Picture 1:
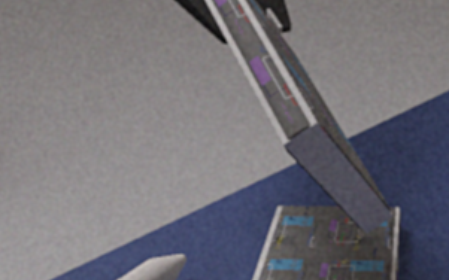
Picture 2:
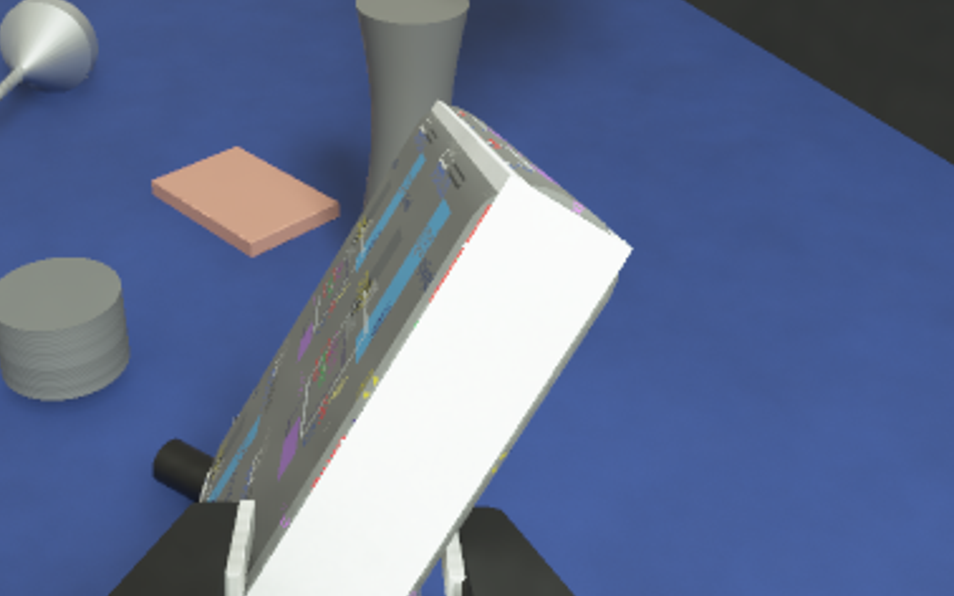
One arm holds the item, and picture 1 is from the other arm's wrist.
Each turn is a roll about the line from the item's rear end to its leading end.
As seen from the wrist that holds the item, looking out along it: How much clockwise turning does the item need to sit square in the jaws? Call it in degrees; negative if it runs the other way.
-30

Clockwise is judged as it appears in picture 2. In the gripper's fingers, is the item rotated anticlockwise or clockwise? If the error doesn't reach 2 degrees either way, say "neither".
clockwise
